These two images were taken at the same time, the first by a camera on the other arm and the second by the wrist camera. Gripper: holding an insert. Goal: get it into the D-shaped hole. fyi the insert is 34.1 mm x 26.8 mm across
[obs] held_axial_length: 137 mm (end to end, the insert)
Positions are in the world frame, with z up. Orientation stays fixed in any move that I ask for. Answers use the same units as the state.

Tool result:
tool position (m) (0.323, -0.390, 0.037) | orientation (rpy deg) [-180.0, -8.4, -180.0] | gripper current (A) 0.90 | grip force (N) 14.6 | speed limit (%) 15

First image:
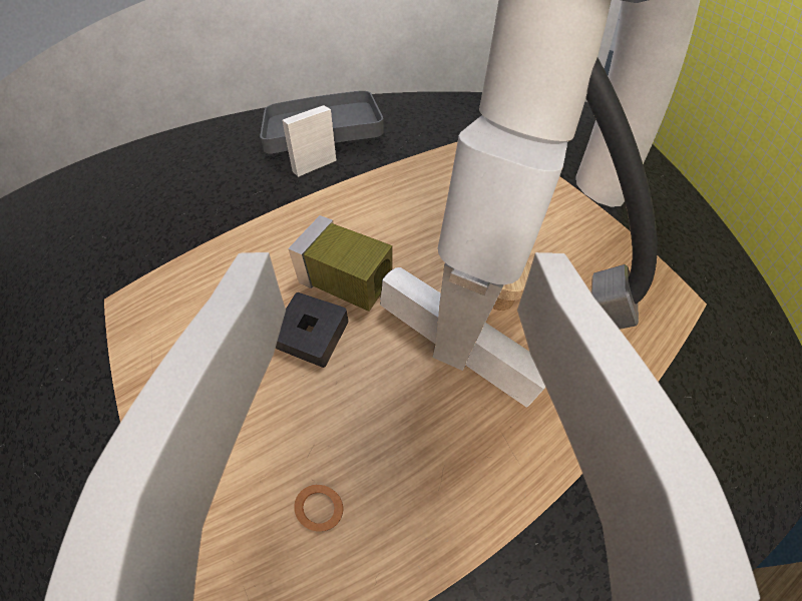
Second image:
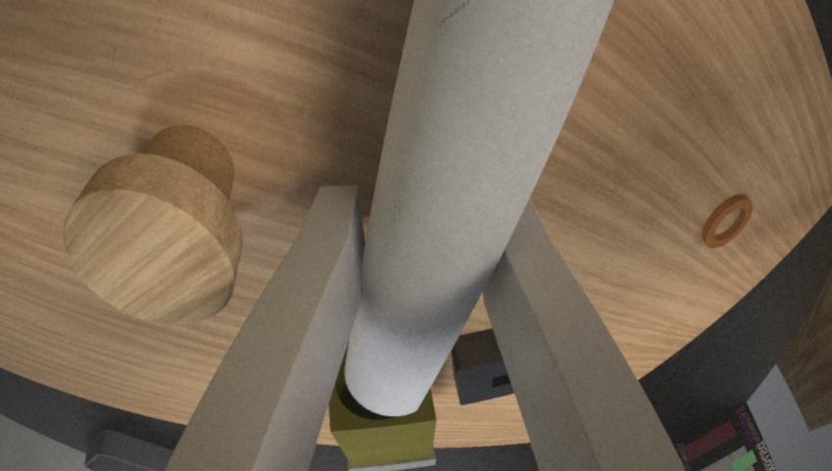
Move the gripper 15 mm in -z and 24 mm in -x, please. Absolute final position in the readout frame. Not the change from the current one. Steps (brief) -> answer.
Now at (0.323, -0.390, 0.037)
Move by (-0.024, 0.000, -0.015)
x: 0.323 - 0.024 = 0.299
y: -0.390 + 0.000 = -0.390
z: 0.037 - 0.015 = 0.022
So: (0.299, -0.390, 0.022)
